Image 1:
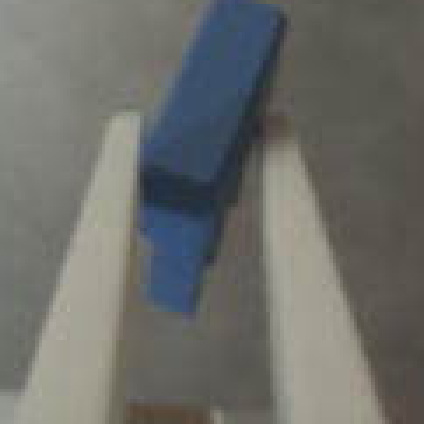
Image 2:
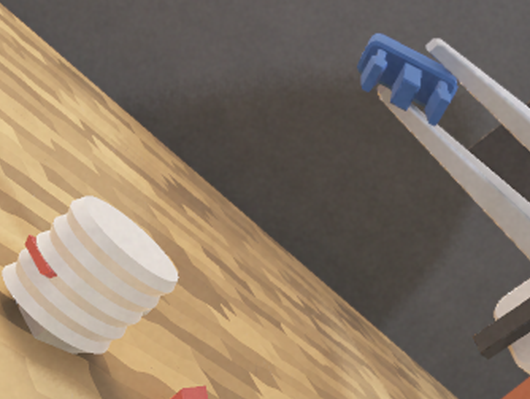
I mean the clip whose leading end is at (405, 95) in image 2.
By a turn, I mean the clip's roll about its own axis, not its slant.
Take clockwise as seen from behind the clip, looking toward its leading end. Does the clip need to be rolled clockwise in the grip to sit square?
no

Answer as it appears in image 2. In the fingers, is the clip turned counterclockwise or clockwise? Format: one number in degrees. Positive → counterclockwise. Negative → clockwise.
20

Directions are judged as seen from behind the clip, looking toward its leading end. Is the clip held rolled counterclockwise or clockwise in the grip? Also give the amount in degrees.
clockwise, 20 degrees
